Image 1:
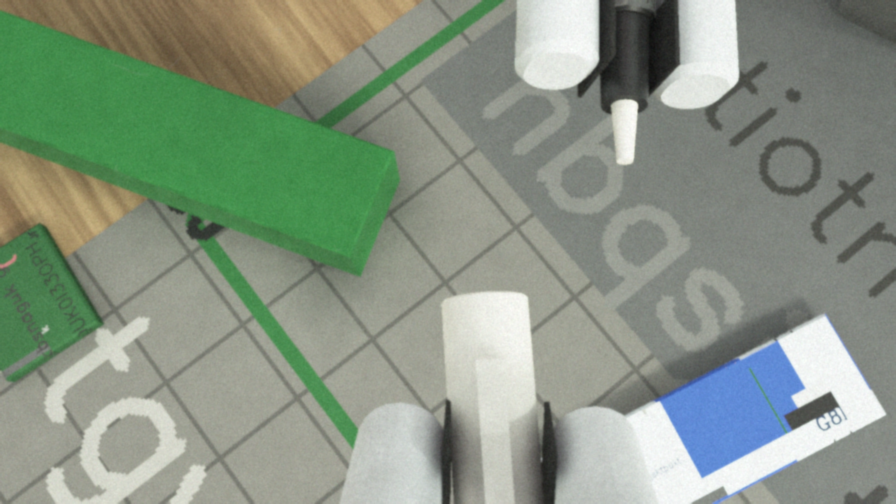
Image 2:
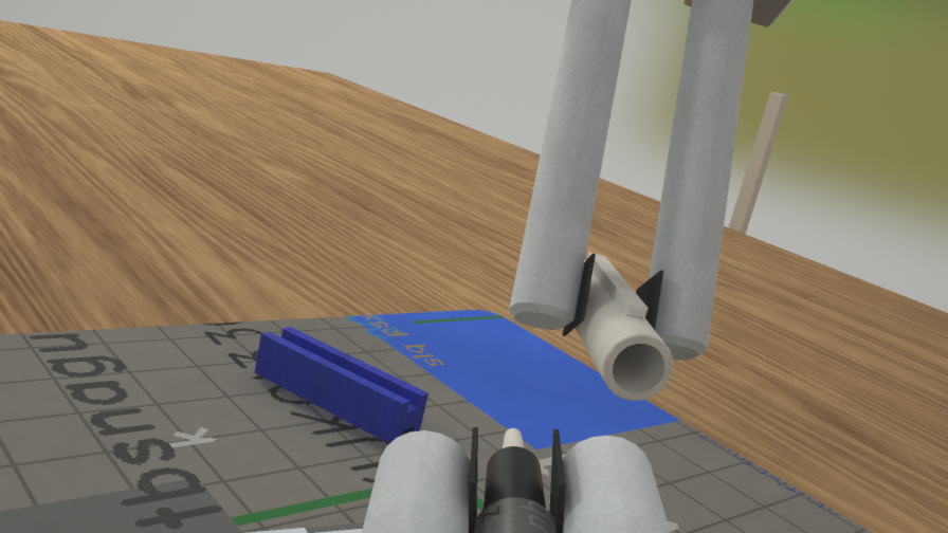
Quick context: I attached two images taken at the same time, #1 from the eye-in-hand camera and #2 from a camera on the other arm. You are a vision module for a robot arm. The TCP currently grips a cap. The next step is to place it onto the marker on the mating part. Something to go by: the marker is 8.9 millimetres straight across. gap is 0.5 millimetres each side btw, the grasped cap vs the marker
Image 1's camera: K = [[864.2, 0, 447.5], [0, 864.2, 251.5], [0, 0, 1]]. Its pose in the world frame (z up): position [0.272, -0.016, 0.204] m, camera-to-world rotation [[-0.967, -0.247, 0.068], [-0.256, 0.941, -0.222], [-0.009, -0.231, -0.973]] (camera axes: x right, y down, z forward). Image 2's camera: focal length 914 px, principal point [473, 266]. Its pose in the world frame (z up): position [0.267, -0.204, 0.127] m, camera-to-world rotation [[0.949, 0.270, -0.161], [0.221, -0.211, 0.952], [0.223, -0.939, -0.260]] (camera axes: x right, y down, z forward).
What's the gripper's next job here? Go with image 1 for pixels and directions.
Tilt the cap's back end 6° to the left and 4° toward the viewer, pivoting on its leading end. Shift the cap 22.2 mm to the right and 7.6 mm away from the viewer. Then guide it straight on.
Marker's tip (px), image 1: [624, 161]
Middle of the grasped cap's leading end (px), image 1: [484, 299]
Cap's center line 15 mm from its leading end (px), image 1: [491, 397]
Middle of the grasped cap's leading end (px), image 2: [638, 368]
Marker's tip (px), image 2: [513, 435]
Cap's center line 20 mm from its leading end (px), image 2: [613, 330]
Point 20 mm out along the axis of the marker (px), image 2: [511, 380]
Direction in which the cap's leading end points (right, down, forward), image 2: [0.09, 0.28, -0.95]
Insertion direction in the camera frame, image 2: [-0.03, 0.32, -0.95]
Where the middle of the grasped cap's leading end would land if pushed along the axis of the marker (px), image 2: [662, 438]
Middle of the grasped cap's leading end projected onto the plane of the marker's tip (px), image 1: [490, 143]
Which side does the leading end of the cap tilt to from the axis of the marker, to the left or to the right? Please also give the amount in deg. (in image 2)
7° right
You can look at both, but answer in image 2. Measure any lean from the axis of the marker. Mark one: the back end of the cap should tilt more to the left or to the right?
right
